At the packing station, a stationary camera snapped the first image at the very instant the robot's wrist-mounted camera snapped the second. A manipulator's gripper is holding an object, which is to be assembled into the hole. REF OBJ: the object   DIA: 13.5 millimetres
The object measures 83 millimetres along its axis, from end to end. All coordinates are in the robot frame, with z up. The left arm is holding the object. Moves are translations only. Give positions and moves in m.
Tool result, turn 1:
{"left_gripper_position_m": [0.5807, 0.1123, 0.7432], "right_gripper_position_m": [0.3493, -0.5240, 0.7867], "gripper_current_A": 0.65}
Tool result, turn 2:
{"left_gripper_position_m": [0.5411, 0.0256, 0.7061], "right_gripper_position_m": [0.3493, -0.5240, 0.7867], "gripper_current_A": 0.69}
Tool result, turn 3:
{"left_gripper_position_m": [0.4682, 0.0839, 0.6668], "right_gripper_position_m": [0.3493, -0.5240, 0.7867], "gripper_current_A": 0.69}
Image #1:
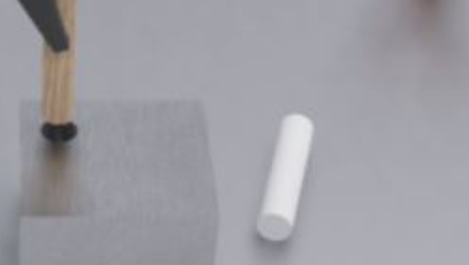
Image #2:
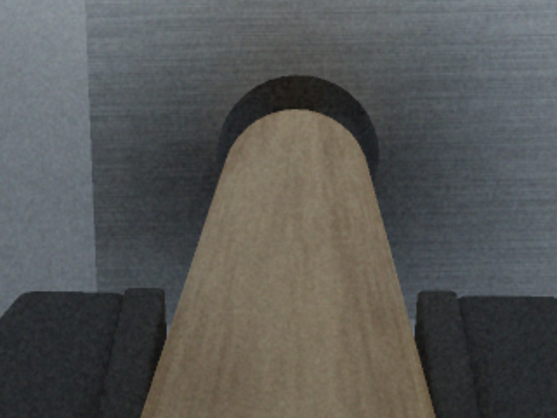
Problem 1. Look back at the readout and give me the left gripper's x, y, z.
[0.4682, 0.0839, 0.6668]
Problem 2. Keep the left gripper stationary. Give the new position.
[0.4682, 0.0839, 0.6668]
